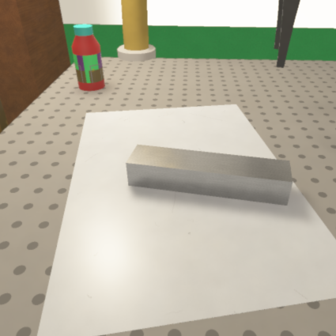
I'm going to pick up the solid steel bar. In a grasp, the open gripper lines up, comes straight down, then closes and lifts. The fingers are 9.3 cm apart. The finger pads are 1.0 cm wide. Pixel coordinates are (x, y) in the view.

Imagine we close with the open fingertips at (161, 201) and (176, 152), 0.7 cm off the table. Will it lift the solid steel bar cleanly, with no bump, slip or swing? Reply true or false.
false
